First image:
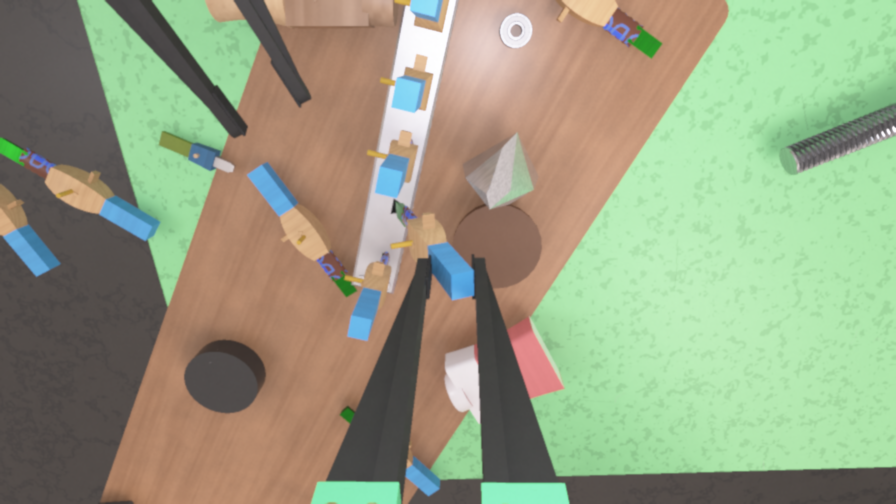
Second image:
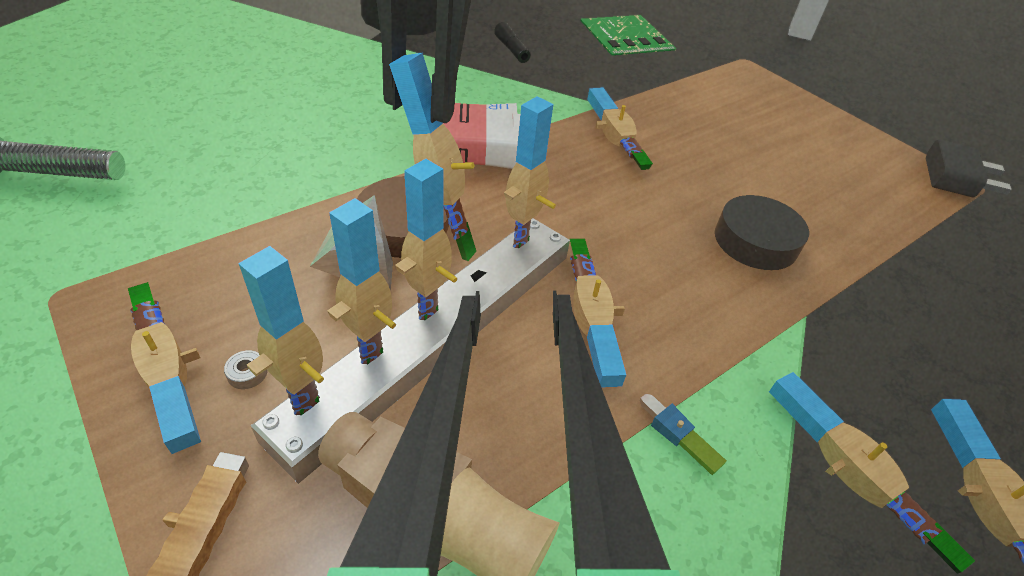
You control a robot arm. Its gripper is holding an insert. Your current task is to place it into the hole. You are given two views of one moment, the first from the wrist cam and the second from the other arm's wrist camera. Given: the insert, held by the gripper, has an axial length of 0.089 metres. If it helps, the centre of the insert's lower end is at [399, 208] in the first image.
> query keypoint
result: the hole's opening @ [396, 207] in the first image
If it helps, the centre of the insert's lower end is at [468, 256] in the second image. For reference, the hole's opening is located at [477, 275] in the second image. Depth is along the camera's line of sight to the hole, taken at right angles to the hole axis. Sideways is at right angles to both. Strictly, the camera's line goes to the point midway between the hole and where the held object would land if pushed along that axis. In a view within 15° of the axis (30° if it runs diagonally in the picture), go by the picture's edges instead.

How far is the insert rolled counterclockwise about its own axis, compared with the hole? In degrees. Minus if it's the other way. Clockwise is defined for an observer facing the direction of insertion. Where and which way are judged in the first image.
16

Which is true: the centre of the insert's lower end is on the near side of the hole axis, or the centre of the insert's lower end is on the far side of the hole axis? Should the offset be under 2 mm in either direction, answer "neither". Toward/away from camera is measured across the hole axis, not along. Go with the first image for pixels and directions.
Near side

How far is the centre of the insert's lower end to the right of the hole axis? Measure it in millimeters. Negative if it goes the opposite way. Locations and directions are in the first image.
2.1

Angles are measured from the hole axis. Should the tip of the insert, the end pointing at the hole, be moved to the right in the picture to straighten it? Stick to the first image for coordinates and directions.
Yes

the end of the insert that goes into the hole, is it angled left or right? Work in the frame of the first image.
left
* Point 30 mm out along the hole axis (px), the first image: [388, 224]
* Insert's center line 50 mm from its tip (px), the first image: [429, 245]
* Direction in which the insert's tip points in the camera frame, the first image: [-0.34, -0.39, 0.85]
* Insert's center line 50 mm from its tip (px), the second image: [436, 154]
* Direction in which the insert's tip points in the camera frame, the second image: [0.23, 0.81, 0.54]
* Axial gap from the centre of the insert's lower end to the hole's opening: 12.8 mm
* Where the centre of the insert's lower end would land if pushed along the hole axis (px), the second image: [467, 276]
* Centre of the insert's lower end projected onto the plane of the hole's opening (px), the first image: [402, 202]
